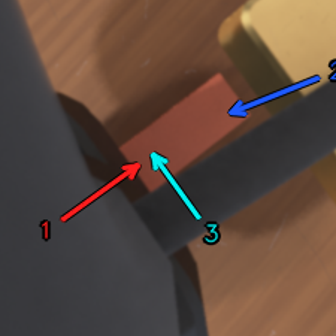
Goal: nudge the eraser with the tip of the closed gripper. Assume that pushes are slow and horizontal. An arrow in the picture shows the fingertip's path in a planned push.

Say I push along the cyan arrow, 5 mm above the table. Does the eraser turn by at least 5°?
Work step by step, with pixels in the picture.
The push goes from [198, 217] to [153, 155].
In the picture, it goes mostly up.
The center of mass is at [183, 132].
The push's line passes left of the center of mass.
Pushing up, left of the center of mass, turns it clockwise.
Answer: Yes
